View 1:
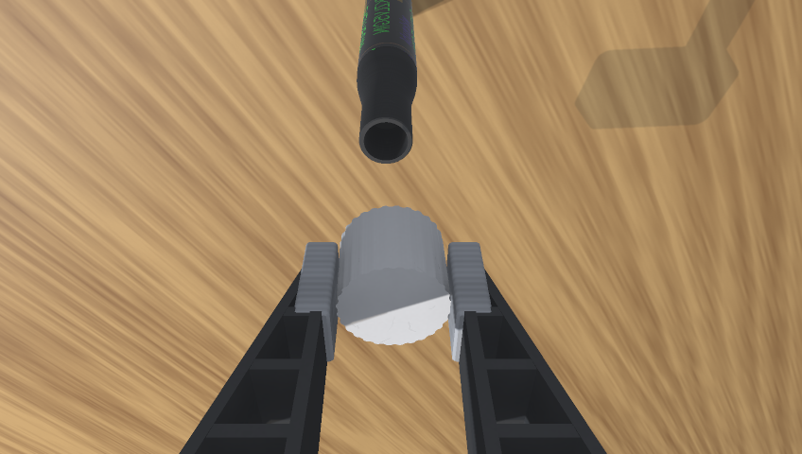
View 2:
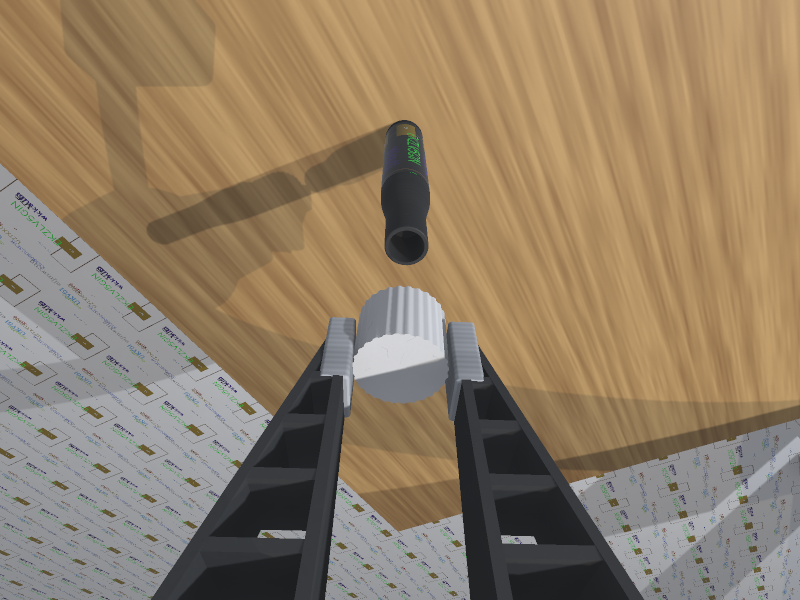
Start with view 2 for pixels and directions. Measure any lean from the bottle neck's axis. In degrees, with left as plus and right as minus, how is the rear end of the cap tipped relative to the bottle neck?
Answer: +2°
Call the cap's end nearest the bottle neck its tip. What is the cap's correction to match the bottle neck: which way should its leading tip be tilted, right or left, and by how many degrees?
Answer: Left, 2 degrees
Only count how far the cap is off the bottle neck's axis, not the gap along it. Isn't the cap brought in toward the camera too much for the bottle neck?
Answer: Yes
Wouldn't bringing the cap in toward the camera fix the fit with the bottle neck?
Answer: No
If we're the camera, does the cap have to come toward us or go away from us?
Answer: away from us
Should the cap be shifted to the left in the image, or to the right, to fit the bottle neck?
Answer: It should be shifted to the right.
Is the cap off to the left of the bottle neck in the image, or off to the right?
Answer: It's off to the left.
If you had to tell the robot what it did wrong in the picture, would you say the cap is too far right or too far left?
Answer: I'd say it's too far left.
